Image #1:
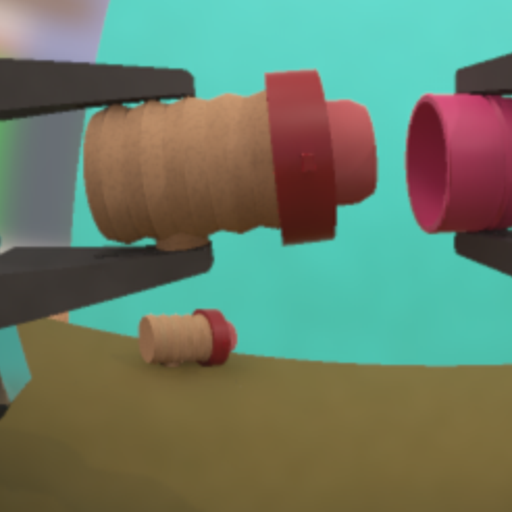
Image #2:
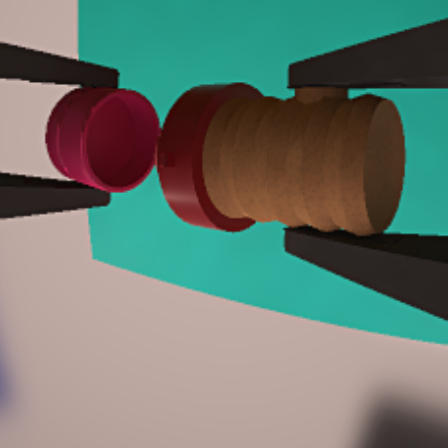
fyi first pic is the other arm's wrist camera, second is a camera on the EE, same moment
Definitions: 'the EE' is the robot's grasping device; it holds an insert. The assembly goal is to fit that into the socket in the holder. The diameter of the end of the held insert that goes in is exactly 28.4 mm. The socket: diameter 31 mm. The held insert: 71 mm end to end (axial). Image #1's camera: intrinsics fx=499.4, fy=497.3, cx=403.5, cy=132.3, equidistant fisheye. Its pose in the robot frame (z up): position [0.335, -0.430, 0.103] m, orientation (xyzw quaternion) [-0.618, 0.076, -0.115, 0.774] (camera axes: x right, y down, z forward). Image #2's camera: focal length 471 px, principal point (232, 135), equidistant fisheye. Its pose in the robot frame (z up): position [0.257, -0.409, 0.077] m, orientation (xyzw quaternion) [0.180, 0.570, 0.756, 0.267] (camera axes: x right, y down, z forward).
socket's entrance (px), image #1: (424, 163)
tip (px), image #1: (366, 150)
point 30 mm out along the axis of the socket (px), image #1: (301, 165)
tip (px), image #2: (180, 154)
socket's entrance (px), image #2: (124, 141)
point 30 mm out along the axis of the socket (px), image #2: (191, 154)
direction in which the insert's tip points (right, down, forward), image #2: [-0.80, -0.02, 0.60]
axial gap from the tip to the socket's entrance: 11.1 mm
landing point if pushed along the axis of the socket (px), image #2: (158, 149)
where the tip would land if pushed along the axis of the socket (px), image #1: (406, 149)
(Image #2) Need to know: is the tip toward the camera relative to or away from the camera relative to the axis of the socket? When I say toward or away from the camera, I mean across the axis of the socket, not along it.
away
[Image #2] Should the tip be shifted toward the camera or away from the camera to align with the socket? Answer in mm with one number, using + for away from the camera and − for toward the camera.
-16.1
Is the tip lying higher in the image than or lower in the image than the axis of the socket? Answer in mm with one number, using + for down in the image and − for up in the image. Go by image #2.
0.4
